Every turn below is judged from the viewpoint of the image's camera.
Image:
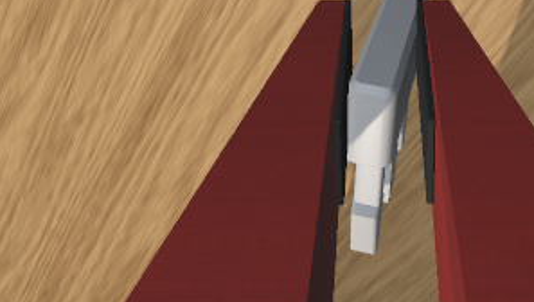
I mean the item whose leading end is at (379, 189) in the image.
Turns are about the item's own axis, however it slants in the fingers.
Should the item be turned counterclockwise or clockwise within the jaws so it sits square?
Counterclockwise
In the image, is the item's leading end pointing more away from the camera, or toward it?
Away
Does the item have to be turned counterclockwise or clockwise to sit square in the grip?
Counterclockwise
